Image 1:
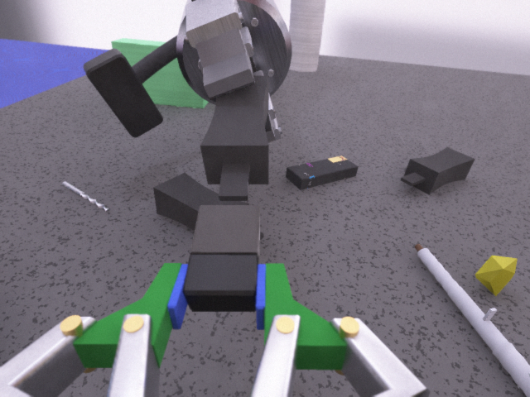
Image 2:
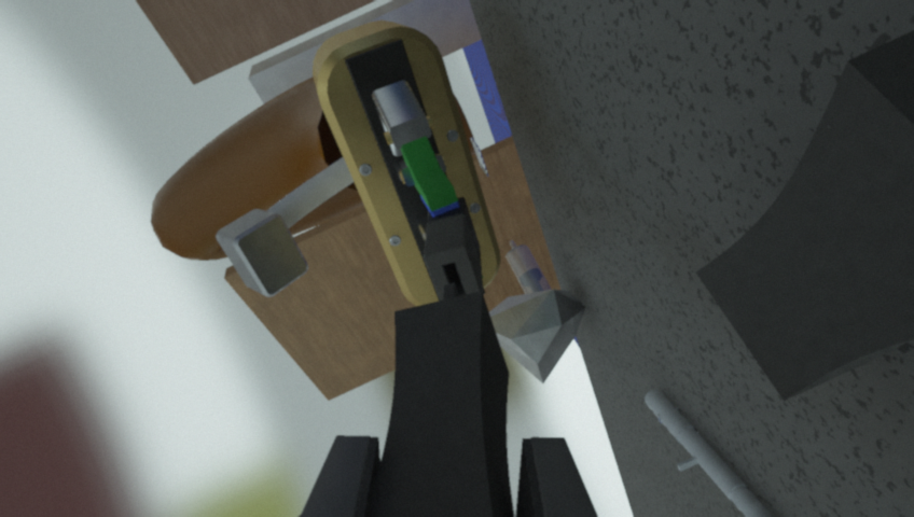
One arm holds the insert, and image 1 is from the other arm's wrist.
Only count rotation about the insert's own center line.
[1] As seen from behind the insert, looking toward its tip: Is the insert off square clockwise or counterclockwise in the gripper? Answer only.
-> counterclockwise
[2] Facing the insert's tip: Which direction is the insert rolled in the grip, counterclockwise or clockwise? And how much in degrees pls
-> clockwise, 17.3 deg
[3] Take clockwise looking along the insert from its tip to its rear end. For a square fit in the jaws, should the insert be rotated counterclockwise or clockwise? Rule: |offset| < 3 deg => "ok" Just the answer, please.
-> counterclockwise
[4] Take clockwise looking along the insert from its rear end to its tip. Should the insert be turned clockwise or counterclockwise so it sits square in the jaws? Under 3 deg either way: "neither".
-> clockwise
